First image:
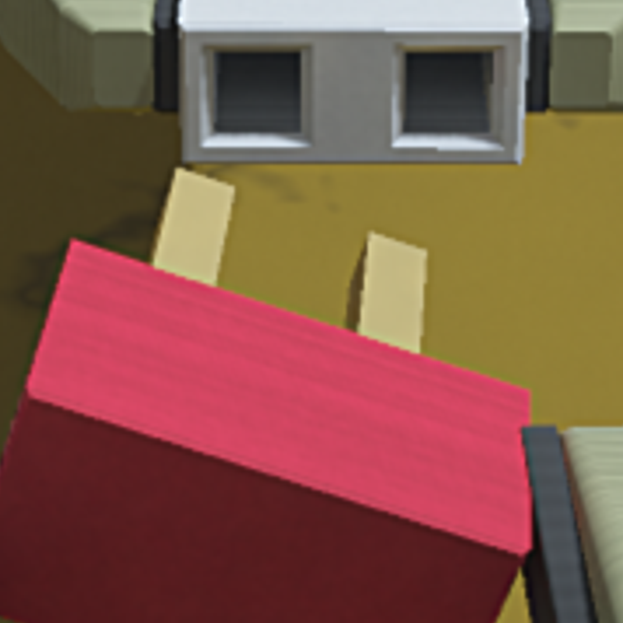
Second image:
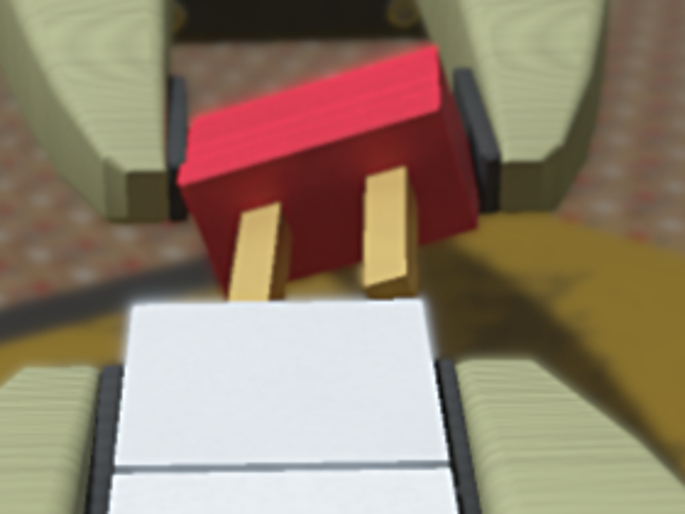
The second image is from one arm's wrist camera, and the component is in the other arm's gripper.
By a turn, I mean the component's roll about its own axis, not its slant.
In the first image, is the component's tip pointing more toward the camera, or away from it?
away
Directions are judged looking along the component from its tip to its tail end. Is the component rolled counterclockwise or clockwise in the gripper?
counterclockwise
